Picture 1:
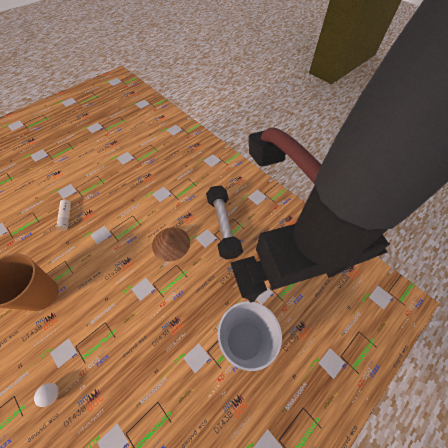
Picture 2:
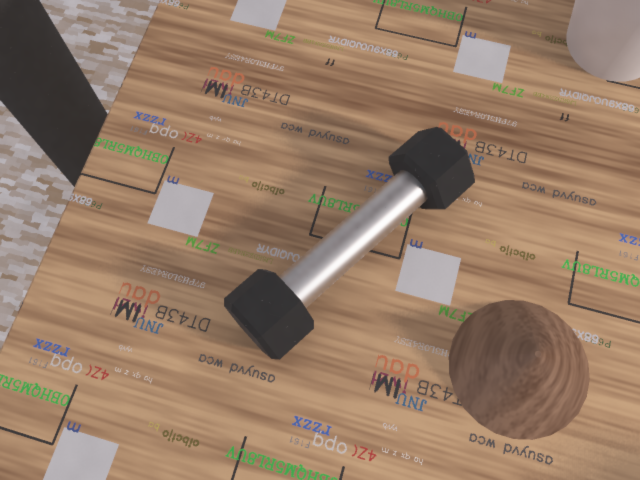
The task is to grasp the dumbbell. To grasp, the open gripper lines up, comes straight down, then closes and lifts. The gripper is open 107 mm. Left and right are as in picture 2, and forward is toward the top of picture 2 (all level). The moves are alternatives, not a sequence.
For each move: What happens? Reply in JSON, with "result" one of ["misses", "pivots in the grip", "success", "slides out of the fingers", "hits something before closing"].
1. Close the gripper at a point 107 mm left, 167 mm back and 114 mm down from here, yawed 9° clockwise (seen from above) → {"result": "misses"}
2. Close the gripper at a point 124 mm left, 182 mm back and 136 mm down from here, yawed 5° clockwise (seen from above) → {"result": "success"}
